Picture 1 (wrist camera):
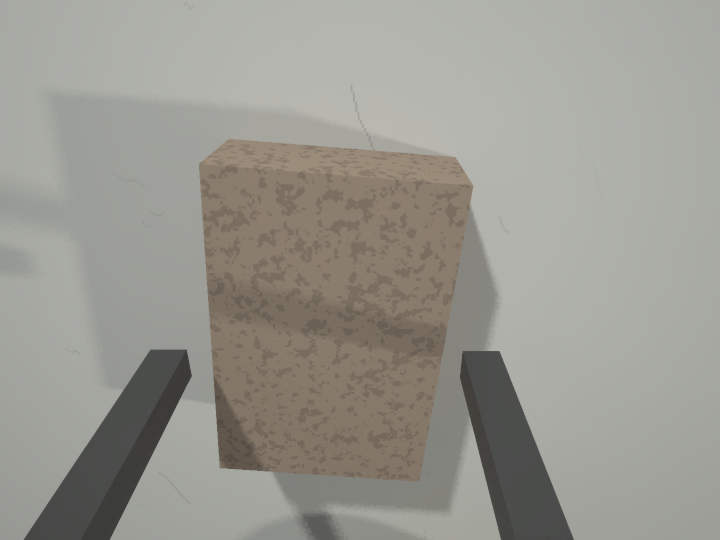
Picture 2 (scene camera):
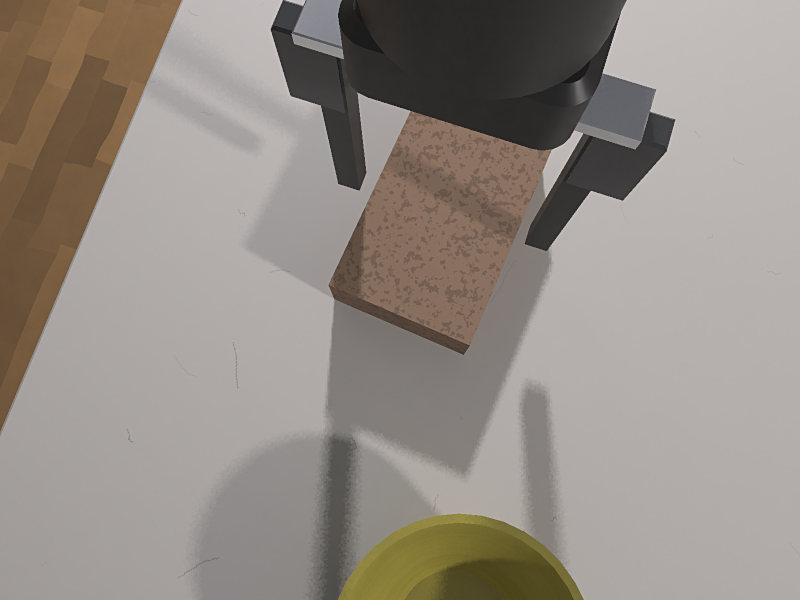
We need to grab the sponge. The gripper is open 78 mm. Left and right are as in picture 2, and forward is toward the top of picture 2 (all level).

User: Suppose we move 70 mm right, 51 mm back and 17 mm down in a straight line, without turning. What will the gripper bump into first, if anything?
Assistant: The sponge
